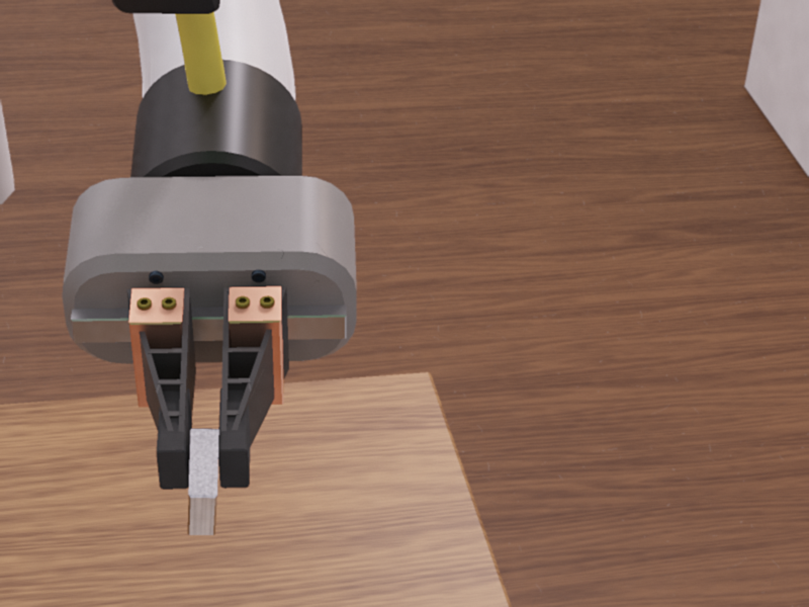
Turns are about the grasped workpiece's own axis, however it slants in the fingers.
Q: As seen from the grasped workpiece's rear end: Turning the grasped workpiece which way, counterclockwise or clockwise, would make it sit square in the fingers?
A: Clockwise

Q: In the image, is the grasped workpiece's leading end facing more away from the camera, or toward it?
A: Toward
